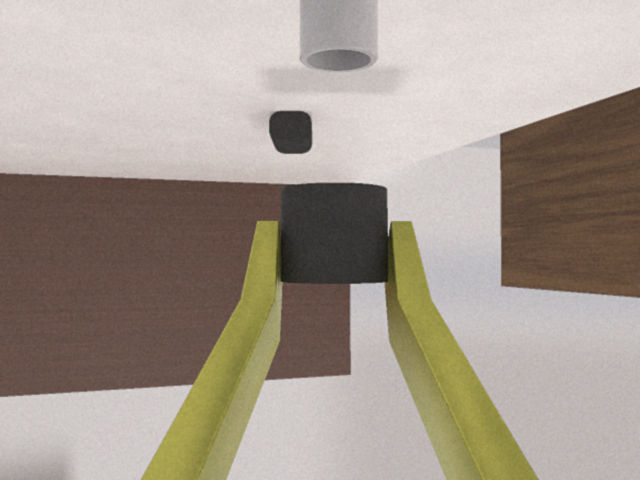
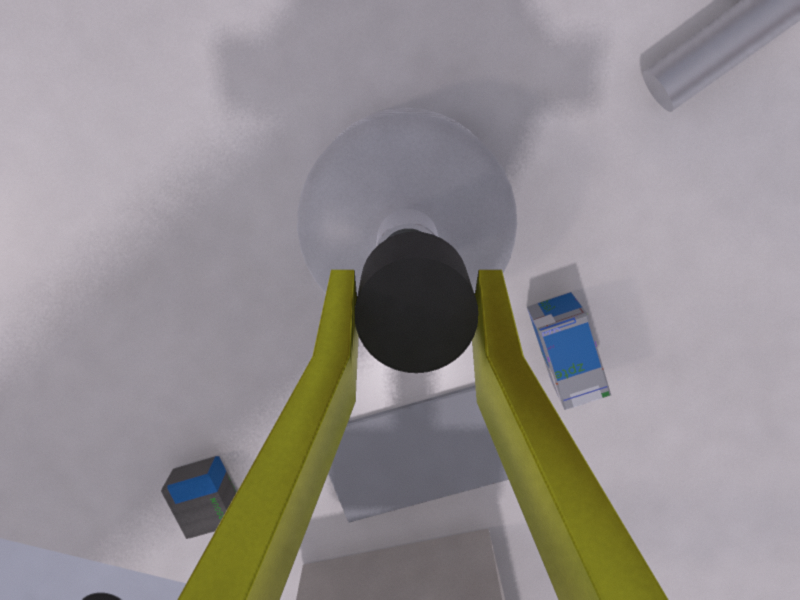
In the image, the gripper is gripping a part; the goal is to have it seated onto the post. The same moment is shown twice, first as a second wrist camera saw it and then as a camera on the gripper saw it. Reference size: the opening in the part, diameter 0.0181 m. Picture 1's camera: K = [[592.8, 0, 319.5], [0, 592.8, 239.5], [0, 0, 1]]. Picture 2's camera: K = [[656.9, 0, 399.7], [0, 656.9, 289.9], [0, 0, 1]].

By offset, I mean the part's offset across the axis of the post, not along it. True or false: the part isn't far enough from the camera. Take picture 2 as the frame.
True
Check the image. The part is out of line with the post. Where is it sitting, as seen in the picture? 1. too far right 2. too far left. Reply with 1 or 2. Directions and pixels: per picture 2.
1
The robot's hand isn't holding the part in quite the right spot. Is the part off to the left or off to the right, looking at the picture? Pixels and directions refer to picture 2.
It's off to the right.
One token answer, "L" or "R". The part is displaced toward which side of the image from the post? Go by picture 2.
R
